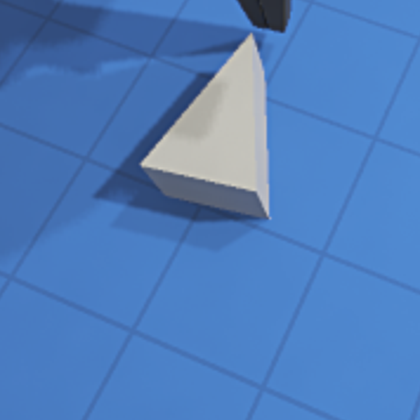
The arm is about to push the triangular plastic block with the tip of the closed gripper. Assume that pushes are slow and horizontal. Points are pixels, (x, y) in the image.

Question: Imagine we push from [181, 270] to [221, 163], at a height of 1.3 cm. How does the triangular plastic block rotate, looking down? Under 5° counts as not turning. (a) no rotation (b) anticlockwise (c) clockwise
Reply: a

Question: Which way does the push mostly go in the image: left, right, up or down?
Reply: up
